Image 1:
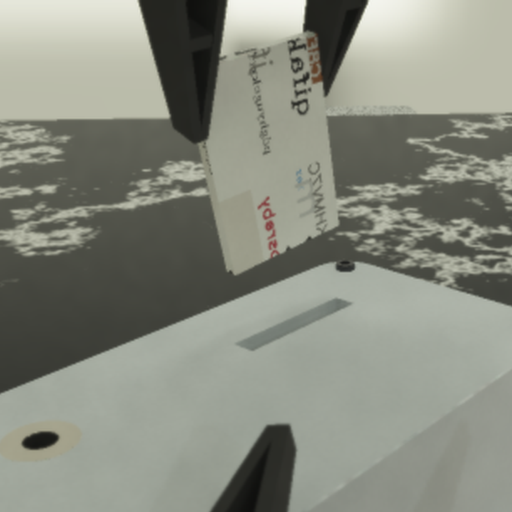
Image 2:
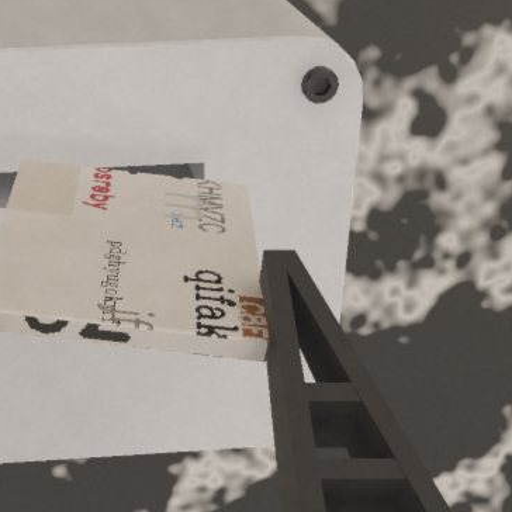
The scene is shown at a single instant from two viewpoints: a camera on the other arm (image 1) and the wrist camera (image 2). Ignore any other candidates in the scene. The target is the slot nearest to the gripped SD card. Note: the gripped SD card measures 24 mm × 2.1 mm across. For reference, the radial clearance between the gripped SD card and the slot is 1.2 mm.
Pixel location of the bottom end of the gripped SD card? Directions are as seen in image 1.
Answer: (285, 248)

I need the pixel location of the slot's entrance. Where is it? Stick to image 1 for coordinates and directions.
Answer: (297, 322)

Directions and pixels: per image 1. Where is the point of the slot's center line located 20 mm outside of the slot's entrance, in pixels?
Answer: (288, 209)

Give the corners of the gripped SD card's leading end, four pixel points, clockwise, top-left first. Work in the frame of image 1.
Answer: (227, 272), (331, 222), (339, 226), (234, 276)

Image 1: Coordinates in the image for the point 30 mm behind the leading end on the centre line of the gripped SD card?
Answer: (254, 64)

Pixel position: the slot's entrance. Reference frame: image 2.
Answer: (94, 185)

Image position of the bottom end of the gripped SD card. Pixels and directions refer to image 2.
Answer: (133, 180)

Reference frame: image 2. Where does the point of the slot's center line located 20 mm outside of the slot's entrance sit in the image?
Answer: (110, 256)

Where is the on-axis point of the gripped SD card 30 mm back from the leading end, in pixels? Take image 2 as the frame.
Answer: (121, 323)

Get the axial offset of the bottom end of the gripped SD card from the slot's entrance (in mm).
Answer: 11.6 mm

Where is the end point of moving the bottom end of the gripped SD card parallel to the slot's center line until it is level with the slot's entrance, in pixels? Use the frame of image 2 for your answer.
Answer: (121, 145)

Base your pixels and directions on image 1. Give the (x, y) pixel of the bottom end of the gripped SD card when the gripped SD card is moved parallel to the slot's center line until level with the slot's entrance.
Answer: (290, 310)

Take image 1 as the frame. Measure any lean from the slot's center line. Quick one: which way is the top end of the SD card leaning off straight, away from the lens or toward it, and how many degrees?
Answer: Toward the lens, 7.4°

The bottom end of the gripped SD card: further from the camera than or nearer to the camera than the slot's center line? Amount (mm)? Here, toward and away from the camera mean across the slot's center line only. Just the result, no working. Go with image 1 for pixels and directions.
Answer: Further, 5.8 mm

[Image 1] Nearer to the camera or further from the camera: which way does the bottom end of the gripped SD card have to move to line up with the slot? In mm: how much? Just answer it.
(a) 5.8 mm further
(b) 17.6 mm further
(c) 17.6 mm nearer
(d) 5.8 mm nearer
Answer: d

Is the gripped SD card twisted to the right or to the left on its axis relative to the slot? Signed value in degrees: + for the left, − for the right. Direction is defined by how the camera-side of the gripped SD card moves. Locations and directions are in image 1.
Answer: 6.5

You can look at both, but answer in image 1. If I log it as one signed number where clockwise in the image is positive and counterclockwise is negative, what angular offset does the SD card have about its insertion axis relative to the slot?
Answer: 6.5°

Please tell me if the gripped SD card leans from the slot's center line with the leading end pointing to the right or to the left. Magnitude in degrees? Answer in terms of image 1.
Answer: Right, 4.6 degrees

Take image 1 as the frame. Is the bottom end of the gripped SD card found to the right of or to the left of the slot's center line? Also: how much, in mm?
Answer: Left, 1.0 mm

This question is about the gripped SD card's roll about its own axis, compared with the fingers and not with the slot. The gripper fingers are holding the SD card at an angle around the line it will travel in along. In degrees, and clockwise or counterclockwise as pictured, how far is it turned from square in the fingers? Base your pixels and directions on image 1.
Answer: 6.6 degrees, clockwise

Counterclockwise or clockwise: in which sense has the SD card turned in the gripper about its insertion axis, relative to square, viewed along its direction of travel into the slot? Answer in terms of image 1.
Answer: Clockwise

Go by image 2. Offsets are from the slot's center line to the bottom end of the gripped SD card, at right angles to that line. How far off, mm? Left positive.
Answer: -4.4 mm
